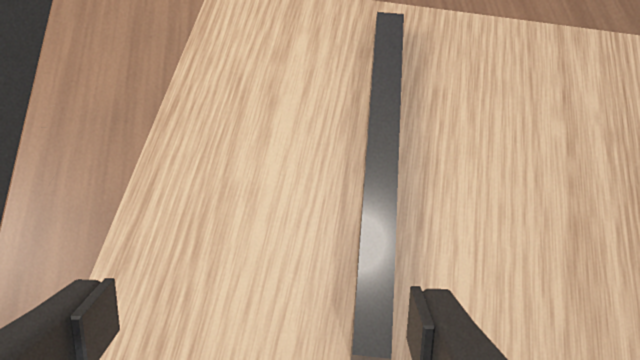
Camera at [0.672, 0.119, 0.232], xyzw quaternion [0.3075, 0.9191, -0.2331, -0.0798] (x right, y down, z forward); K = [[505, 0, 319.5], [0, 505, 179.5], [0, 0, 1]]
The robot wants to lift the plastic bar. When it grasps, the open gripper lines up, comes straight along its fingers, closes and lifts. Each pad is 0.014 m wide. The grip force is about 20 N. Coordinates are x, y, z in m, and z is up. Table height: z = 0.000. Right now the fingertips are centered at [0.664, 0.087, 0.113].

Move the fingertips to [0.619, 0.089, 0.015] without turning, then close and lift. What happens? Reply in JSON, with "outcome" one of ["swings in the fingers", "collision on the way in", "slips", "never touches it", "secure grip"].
{"outcome": "secure grip"}

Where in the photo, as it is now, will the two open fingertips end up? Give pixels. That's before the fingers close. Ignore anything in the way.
[295, 305] and [453, 309]

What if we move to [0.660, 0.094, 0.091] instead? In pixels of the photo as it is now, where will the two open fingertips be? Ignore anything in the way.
[174, 335] and [424, 341]

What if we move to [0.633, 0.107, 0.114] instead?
[274, 291] and [563, 298]

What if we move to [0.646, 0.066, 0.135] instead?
[117, 153] and [421, 160]

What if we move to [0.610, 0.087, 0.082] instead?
[307, 227] and [520, 232]
